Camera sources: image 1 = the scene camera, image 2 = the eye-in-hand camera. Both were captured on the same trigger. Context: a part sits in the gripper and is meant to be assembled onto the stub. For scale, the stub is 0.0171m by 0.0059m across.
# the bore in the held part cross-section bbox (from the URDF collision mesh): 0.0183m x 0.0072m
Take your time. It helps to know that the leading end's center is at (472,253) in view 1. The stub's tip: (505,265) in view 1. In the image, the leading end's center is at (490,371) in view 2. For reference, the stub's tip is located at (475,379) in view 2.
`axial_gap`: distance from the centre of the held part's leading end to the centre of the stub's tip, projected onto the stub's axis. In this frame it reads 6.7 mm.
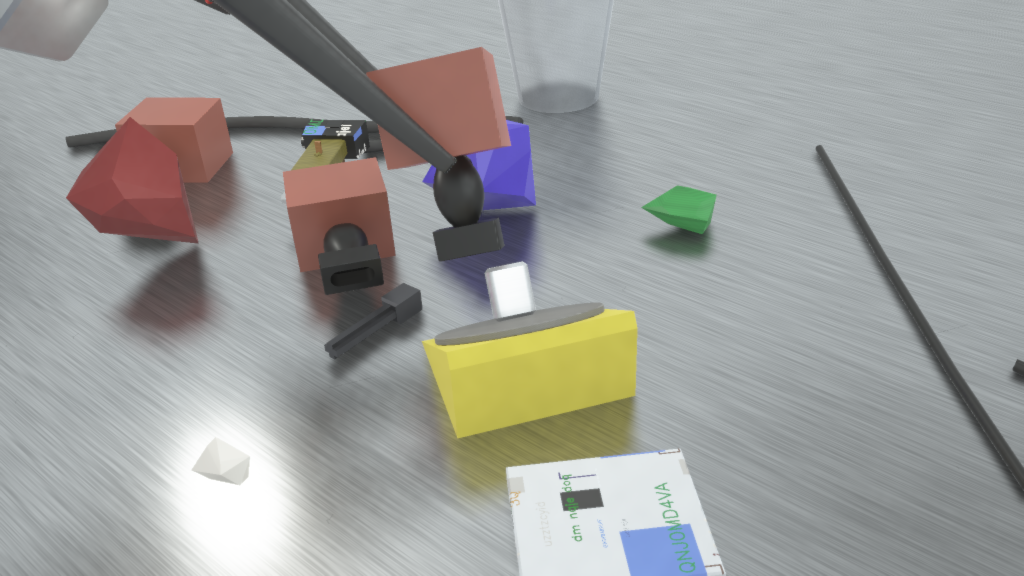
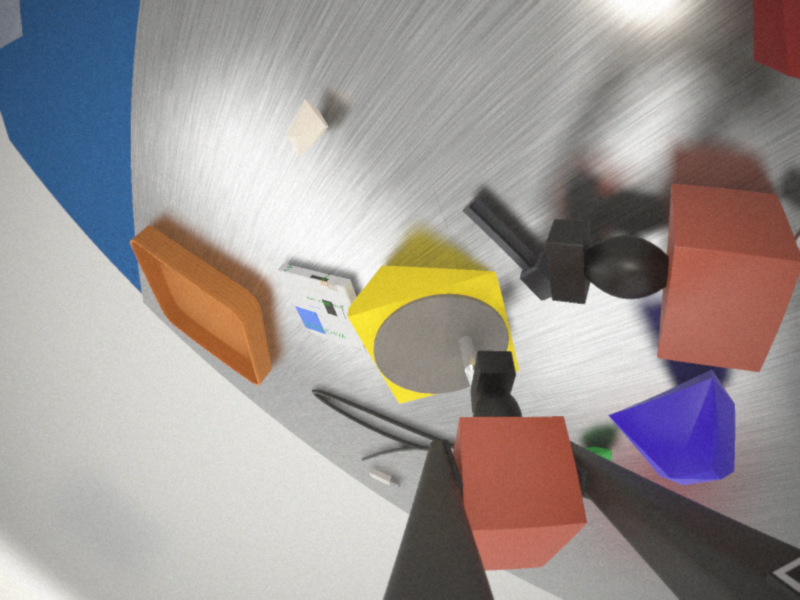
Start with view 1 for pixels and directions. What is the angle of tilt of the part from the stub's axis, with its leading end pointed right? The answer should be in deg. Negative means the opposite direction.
0.5
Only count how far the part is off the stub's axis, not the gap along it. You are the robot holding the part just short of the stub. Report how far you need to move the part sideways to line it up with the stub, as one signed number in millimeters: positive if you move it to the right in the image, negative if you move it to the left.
+11.8 mm
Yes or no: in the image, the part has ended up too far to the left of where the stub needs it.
Yes
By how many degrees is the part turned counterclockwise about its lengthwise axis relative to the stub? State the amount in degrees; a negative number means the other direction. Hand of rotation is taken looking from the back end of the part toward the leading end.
-19.7
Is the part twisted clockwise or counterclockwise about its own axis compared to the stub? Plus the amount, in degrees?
Clockwise, 19.7°
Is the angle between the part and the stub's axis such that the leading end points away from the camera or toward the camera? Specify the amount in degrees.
Away, 5.0°
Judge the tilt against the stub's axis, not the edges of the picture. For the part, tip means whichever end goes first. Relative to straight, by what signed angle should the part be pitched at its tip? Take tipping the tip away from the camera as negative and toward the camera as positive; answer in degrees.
+5.0°
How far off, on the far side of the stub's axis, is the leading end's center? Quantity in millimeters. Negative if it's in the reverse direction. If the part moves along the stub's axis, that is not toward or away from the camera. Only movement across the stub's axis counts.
5.4
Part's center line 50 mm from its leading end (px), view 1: (445,126)
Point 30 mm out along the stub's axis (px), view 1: (490,188)
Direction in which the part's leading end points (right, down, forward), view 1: [0.20, 0.97, 0.13]
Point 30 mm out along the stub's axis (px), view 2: (487,437)
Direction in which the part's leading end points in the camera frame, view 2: [0.05, -0.62, 0.78]
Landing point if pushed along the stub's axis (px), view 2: (487,359)
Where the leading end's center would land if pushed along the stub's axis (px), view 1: (475,270)
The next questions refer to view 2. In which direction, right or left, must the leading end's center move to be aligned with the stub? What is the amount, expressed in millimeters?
Left, 7.0 mm
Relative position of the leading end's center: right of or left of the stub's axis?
Right
